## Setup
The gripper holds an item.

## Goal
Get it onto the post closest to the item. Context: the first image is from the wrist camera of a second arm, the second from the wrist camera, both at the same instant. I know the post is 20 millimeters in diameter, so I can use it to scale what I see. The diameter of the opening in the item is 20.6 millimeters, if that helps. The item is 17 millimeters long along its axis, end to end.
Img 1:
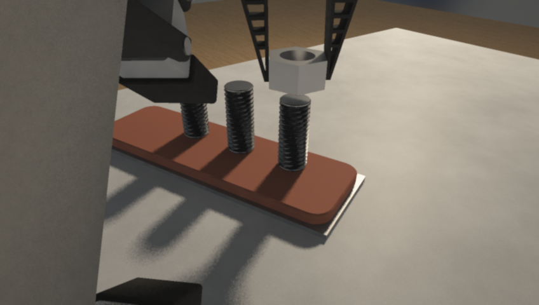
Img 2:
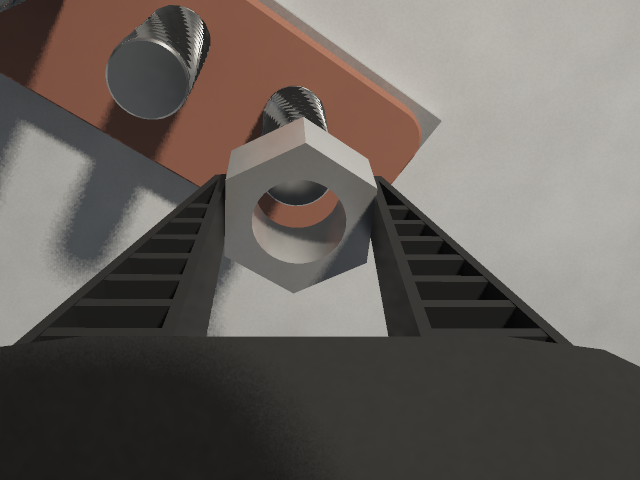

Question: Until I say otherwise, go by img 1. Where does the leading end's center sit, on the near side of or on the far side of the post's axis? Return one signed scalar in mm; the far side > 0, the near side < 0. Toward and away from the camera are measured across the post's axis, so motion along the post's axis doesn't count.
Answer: -0.3
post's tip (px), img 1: (295, 98)
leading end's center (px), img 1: (296, 83)
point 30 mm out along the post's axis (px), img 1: (297, 49)
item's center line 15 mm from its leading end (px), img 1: (297, 58)
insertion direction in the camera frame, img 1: [-0.01, 0.84, 0.54]
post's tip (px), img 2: (296, 173)
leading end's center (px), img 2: (297, 190)
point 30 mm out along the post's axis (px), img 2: (299, 229)
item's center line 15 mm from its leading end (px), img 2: (299, 218)
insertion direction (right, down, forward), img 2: [-0.05, -0.49, 0.87]
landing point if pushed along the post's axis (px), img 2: (296, 174)
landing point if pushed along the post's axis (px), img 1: (295, 98)
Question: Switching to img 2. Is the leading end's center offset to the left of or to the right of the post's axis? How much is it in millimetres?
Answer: 0.0 mm
